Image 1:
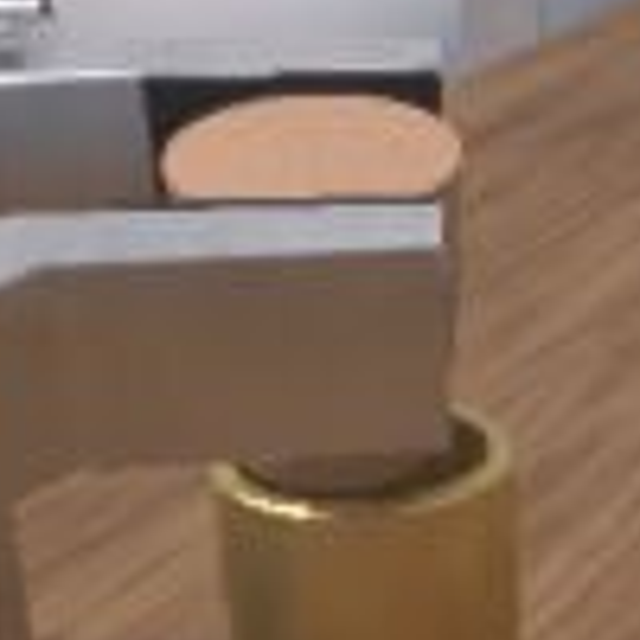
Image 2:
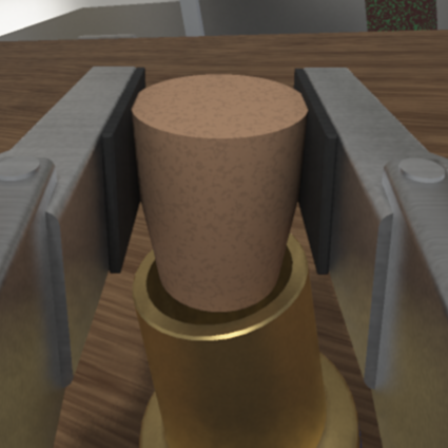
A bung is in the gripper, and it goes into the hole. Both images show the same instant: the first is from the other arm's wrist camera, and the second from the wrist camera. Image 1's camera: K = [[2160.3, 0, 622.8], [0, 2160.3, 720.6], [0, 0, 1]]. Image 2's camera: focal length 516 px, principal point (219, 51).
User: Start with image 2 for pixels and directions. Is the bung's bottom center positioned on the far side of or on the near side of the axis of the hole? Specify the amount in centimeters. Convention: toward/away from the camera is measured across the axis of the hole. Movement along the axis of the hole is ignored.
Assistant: near side, 0.26 cm
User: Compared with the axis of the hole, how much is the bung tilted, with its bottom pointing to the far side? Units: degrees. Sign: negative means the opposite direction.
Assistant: 1.1
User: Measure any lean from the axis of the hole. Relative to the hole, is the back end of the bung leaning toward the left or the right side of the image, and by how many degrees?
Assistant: Toward the right side, 9.2 degrees
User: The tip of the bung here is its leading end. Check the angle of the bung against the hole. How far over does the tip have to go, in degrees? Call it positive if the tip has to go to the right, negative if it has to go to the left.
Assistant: +9.2°
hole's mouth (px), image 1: (362, 450)
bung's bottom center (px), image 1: (338, 436)
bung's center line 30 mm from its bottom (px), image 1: (315, 186)
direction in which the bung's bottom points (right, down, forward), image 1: [-0.01, 0.78, 0.63]
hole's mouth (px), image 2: (219, 267)
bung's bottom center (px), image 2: (218, 267)
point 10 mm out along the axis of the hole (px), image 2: (210, 223)
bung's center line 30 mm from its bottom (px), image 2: (219, 120)
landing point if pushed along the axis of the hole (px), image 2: (220, 276)
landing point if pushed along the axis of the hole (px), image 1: (339, 452)
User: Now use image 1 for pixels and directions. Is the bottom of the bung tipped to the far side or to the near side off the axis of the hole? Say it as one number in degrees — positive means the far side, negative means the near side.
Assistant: 9.2
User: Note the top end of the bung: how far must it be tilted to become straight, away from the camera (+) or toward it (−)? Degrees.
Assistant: 9.2°
